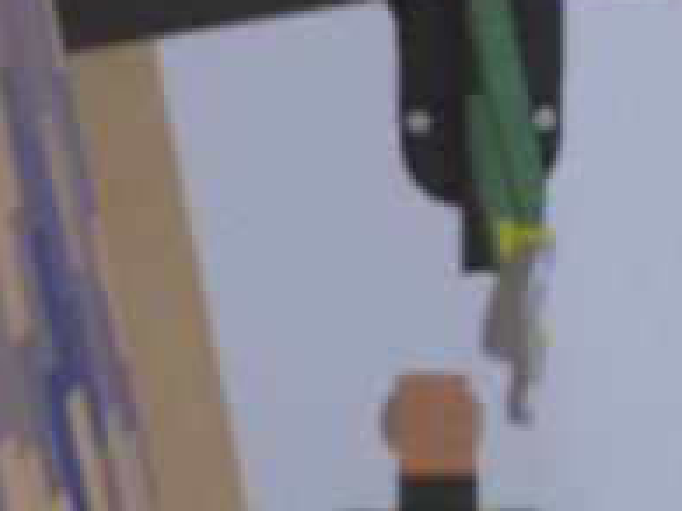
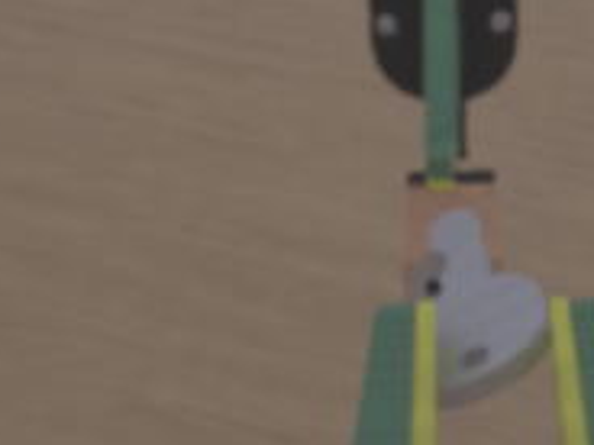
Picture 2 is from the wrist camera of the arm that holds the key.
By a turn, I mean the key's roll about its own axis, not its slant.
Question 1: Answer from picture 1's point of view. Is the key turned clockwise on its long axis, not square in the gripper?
yes
